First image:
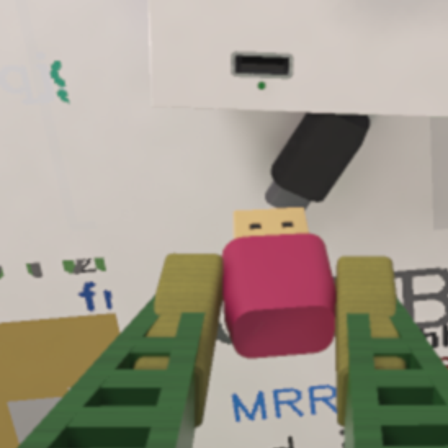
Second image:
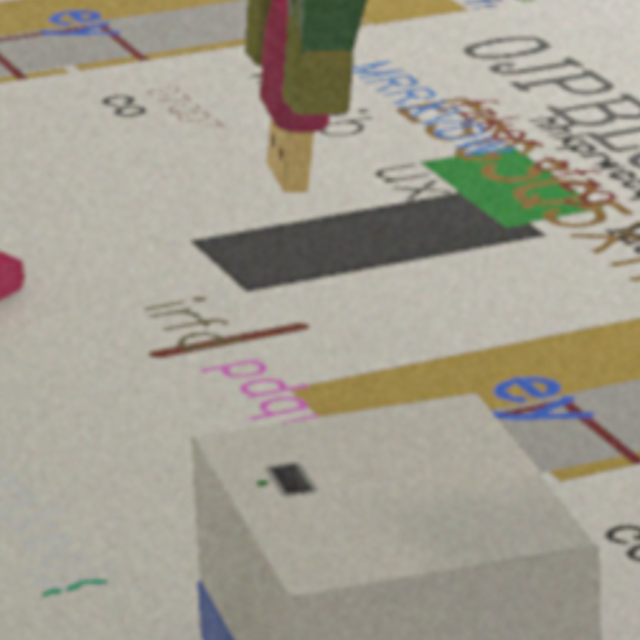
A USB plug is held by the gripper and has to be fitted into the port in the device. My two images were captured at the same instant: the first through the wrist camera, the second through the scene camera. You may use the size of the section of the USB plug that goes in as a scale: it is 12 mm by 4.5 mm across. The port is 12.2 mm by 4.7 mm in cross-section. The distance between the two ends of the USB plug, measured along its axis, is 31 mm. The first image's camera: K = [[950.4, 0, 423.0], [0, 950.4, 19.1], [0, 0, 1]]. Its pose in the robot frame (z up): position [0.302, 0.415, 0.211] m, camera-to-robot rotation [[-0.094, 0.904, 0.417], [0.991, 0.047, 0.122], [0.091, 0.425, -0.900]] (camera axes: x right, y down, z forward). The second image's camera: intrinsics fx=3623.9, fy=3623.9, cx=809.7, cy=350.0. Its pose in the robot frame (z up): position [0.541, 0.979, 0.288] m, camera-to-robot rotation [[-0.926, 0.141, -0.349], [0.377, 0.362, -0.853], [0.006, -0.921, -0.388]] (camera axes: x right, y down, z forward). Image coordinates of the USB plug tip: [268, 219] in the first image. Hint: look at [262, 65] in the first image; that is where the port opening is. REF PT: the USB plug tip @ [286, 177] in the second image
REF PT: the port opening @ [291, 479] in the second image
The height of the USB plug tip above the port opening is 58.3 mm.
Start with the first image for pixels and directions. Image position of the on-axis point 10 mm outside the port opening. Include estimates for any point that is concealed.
[259, 86]
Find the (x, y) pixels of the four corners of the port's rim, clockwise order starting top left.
[234, 54], [289, 57], [289, 75], [234, 73]
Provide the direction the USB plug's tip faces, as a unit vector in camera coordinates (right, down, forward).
[-0.22, -0.32, 0.92]
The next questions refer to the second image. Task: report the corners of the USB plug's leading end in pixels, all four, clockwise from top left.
[265, 162], [290, 162], [308, 192], [282, 193]
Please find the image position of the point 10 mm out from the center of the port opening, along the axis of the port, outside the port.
[288, 427]
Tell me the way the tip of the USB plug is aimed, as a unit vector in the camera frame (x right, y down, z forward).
[-0.16, 0.88, 0.45]
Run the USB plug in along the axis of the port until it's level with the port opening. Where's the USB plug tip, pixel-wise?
[303, 488]
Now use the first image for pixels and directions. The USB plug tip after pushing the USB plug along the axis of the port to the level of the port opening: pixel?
[282, 62]
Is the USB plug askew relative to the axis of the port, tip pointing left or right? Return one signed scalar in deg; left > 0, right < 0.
+7
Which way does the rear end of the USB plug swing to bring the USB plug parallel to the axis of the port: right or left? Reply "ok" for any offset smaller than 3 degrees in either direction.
left
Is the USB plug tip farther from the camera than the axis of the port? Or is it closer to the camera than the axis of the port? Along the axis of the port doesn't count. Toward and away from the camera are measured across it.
closer
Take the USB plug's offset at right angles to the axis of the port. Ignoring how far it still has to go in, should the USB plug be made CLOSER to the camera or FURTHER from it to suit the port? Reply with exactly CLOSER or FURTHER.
FURTHER
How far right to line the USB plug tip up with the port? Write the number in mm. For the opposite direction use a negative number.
-4.5
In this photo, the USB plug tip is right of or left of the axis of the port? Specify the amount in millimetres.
4.5 mm right
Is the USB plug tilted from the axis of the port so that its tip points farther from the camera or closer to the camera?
farther
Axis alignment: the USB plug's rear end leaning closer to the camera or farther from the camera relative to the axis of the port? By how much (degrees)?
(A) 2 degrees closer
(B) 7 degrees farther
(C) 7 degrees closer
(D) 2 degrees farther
C
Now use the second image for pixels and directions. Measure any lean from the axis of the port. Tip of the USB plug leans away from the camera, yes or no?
Yes
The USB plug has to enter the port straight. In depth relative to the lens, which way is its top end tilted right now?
Toward the lens
